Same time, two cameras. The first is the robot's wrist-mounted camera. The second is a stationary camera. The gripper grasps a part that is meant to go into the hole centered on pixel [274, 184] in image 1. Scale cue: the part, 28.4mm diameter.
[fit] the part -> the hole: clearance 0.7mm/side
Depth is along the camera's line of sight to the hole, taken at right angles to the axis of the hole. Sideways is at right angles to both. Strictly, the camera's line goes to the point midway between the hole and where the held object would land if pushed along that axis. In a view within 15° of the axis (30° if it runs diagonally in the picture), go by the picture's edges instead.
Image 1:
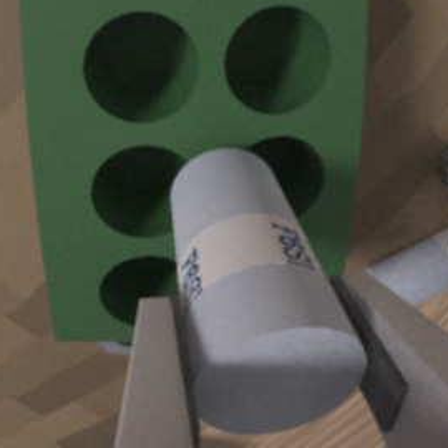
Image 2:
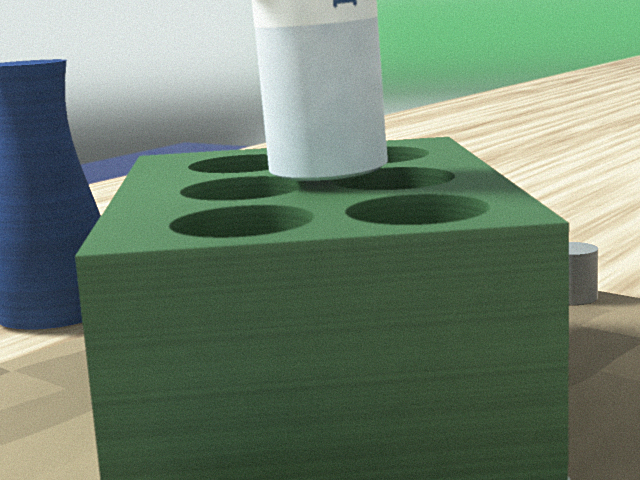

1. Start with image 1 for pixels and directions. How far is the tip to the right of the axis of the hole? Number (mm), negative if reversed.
-13.8
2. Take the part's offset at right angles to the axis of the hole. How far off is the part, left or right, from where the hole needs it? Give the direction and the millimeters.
13.8 mm left
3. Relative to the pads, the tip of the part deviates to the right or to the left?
right
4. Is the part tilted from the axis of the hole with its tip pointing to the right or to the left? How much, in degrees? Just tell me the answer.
2° right
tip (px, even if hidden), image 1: (223, 193)
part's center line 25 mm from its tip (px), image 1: (238, 243)
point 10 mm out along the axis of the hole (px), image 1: (284, 200)
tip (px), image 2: (328, 169)
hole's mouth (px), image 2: (392, 177)
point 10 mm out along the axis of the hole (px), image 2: (391, 136)
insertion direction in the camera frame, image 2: [0.05, 0.97, 0.24]
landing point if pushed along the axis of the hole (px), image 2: (329, 181)
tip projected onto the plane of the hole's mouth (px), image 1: (221, 188)
